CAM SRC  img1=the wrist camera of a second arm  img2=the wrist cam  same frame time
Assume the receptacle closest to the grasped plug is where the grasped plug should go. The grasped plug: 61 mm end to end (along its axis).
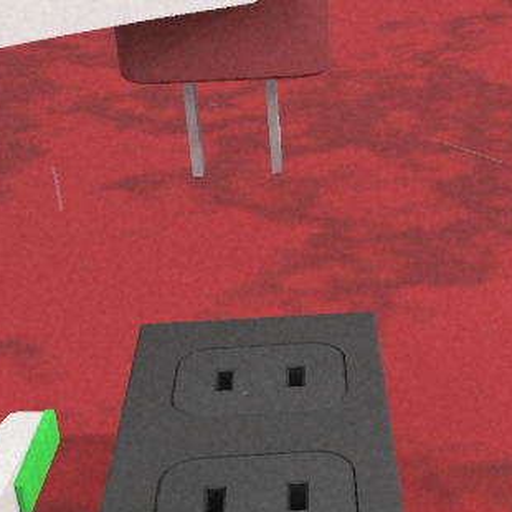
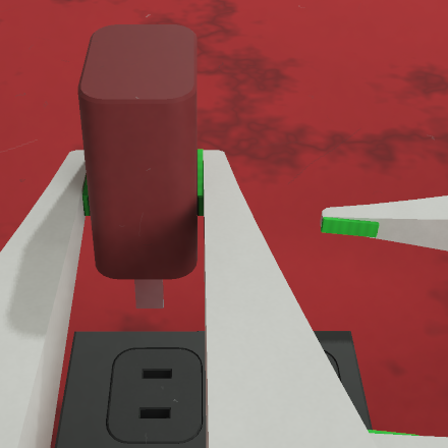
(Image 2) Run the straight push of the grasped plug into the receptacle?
Yes. It's lined up and straight, so guide it straight in.
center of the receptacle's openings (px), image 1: (260, 377)
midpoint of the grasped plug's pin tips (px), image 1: (238, 170)
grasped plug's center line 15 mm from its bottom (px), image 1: (229, 78)
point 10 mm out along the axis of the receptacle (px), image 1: (255, 327)
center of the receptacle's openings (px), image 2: (155, 392)
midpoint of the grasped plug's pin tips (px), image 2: (151, 287)
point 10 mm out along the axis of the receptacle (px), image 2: (154, 367)
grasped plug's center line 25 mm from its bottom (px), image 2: (147, 205)
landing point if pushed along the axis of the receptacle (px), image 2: (156, 394)
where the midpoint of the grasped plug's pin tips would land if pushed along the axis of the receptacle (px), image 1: (257, 377)
